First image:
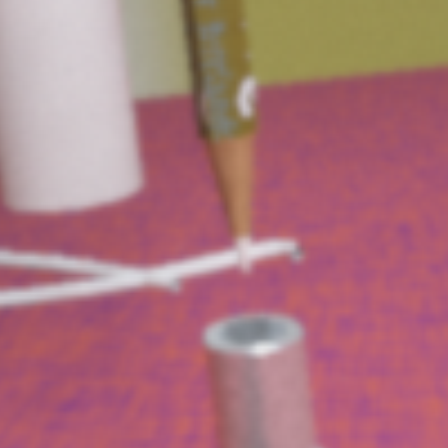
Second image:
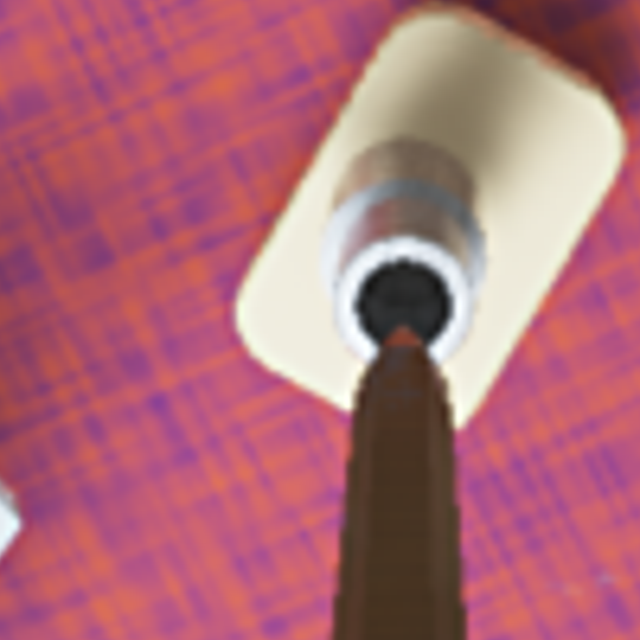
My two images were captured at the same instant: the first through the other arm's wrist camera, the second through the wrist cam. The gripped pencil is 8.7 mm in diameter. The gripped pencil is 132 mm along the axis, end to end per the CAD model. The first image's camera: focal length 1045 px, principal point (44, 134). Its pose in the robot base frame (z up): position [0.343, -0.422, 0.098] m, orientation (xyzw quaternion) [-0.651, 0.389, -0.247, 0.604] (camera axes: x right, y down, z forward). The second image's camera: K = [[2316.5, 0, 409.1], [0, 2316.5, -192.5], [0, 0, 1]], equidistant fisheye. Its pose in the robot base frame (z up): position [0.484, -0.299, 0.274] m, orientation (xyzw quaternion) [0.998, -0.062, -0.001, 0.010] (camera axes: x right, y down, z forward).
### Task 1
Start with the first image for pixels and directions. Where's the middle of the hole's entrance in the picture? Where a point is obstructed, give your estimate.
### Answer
(252, 331)
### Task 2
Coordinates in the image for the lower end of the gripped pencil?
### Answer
(245, 270)
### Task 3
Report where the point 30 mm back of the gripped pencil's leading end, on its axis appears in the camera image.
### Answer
(220, 69)
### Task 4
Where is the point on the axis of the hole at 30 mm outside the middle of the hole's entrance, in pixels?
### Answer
(227, 133)
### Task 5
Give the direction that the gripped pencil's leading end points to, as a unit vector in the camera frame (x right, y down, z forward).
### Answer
[0.15, 0.98, 0.15]
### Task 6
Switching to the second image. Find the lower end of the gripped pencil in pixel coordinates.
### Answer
(403, 330)
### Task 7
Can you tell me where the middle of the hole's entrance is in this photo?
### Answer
(403, 306)
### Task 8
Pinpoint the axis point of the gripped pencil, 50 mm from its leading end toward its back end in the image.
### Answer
(401, 485)
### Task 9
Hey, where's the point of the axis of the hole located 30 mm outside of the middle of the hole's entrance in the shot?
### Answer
(402, 384)
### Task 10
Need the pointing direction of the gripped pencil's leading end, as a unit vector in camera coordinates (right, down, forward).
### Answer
[0.00, -0.02, 1.00]
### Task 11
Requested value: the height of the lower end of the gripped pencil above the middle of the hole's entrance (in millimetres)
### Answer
9 mm
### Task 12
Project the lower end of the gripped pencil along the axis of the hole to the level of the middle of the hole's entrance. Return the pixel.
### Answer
(403, 307)
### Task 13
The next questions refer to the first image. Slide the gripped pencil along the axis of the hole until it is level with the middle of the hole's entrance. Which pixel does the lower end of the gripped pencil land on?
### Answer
(252, 331)
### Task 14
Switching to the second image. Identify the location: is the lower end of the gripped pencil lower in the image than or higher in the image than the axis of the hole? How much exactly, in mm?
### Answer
0 mm
